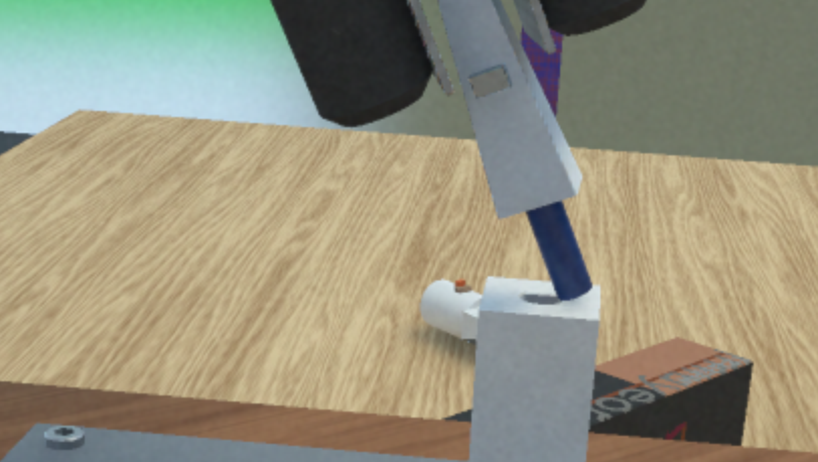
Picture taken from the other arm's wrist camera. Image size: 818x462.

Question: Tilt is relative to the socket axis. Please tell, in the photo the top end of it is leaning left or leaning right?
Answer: left
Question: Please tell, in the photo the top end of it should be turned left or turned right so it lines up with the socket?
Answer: right
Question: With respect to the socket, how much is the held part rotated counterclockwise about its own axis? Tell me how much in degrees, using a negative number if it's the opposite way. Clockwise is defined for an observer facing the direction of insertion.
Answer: -5
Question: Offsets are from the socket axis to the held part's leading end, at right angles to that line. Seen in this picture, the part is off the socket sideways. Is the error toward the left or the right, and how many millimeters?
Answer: Toward the right, 3.2 mm
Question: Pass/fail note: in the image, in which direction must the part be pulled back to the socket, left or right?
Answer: Left
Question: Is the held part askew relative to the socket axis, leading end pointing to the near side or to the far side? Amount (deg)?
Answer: far side, 6°
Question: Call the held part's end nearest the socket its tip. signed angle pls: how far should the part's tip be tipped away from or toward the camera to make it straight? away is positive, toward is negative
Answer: -6°
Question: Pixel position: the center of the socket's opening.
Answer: (541, 297)
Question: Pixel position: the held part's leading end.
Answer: (575, 291)
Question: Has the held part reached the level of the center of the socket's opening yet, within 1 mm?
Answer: yes
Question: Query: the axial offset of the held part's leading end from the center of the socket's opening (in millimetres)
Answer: 0.8 mm
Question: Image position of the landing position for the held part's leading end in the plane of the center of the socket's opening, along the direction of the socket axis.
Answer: (574, 300)
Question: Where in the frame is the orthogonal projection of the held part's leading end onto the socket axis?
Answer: (542, 289)
